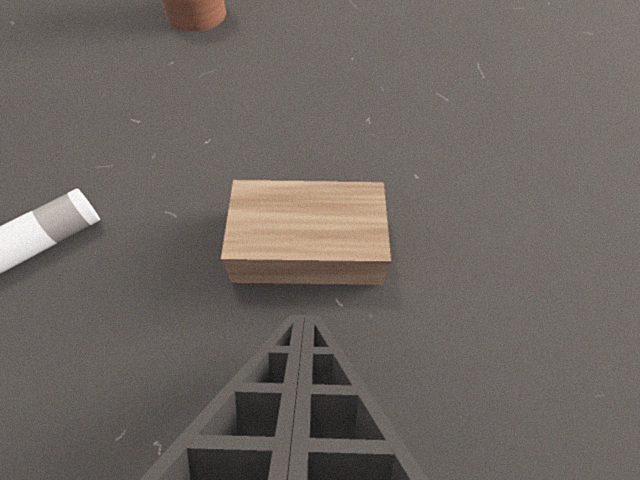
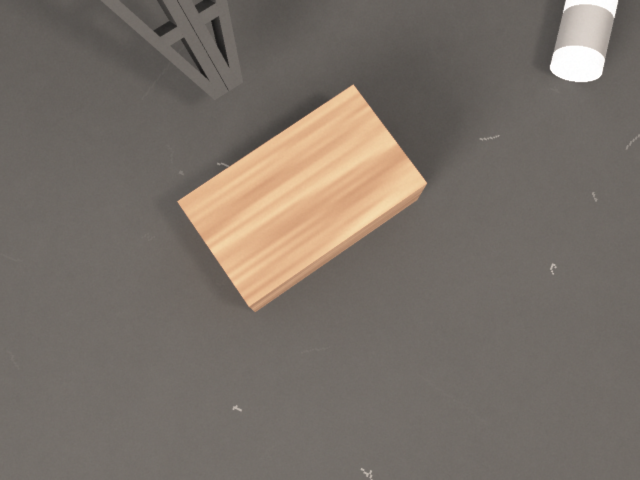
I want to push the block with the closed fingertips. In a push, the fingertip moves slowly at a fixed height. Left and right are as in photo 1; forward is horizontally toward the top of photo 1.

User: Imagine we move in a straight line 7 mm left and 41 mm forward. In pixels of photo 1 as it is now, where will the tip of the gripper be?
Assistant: [289, 229]

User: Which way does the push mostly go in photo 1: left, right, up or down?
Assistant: up

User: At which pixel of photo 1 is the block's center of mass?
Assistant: [307, 232]

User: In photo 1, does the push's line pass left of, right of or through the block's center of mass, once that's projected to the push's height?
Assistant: Left of it

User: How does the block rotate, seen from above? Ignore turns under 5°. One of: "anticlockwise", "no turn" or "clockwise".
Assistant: clockwise
